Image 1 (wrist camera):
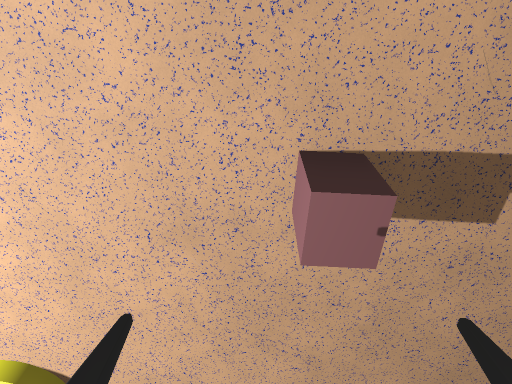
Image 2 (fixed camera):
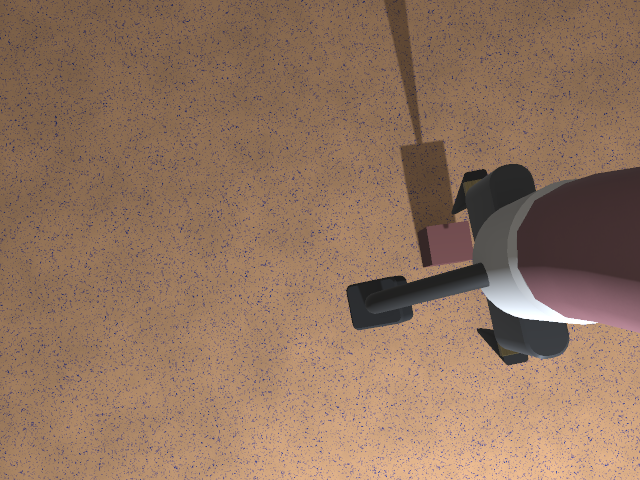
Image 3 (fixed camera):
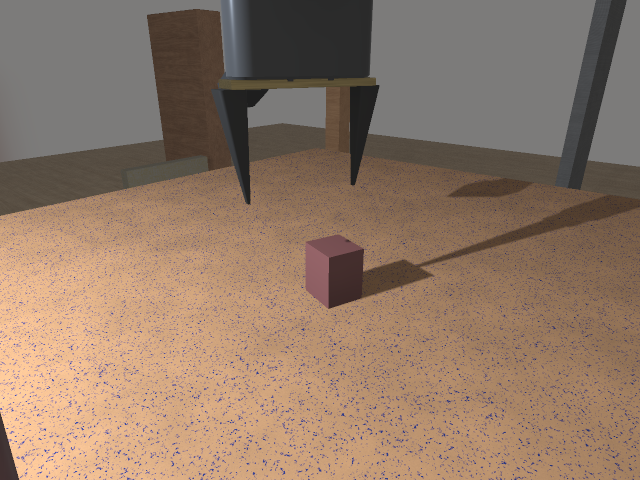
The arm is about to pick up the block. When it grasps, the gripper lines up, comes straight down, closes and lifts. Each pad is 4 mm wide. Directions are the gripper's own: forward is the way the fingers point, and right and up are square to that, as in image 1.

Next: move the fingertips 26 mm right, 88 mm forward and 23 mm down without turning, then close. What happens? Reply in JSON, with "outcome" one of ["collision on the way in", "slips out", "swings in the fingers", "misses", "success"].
{"outcome": "success"}

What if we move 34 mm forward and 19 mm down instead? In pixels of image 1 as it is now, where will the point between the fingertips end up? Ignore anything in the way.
(284, 283)

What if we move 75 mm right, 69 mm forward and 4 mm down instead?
(433, 210)

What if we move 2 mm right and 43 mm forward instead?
(288, 233)

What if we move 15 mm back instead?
(299, 370)

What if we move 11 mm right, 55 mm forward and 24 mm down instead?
(303, 261)

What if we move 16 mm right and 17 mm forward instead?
(337, 279)
